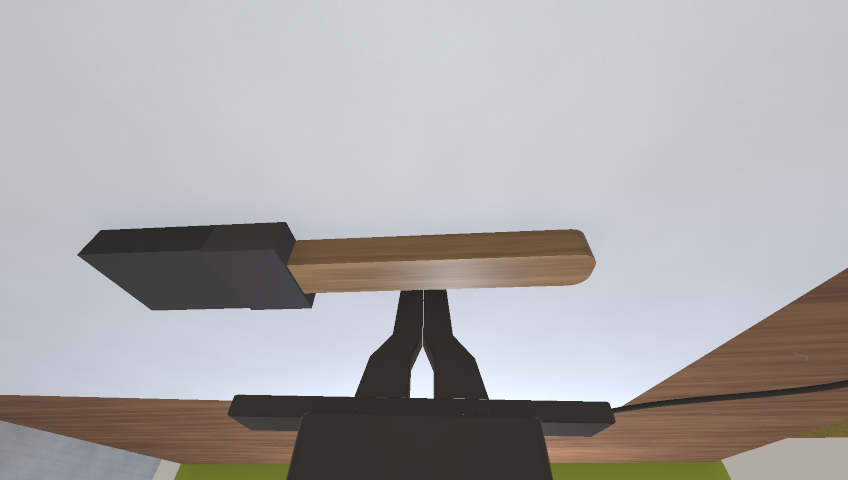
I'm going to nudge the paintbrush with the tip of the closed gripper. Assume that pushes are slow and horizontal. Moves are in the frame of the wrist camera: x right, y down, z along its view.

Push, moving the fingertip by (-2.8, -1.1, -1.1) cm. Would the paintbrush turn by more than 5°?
Yes
